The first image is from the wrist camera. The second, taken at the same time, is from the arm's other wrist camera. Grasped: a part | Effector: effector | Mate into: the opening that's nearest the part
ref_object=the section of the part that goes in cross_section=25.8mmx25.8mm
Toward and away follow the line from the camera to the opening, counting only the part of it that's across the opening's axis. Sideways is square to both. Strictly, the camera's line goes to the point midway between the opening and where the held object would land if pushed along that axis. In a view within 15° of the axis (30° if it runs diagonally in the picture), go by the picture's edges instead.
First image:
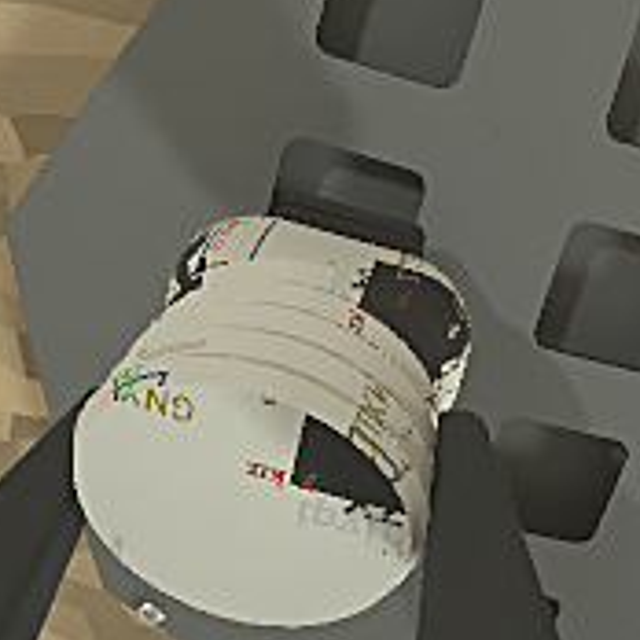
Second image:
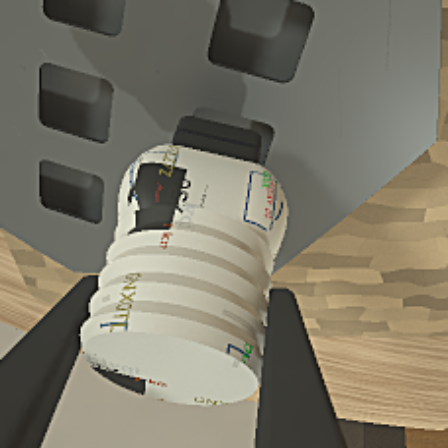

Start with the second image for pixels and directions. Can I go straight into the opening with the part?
No. Shift the part 3.3 mm to the right and 5.1 mm away from the viewer. Then push it straight in.
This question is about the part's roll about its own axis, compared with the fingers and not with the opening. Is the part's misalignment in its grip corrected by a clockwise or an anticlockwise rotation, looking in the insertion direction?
Anticlockwise
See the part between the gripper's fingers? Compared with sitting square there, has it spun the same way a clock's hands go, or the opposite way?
It has spun the same way as a clock's hands, by 14°.
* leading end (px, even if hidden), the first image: (342, 271)
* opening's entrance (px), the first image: (340, 221)
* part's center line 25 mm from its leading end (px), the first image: (317, 328)
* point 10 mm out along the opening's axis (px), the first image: (332, 238)
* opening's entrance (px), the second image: (227, 147)
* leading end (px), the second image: (215, 153)
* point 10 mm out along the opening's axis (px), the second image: (223, 166)
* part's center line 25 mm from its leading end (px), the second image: (202, 209)
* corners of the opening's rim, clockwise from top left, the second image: (195, 104), (277, 126), (256, 186), (181, 166)
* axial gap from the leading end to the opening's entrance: 11.0 mm
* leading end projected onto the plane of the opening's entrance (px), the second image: (220, 133)
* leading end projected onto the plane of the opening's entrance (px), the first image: (350, 250)
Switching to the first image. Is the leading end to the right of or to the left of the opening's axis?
right
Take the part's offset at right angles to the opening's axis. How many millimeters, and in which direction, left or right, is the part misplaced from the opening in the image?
3.9 mm, right
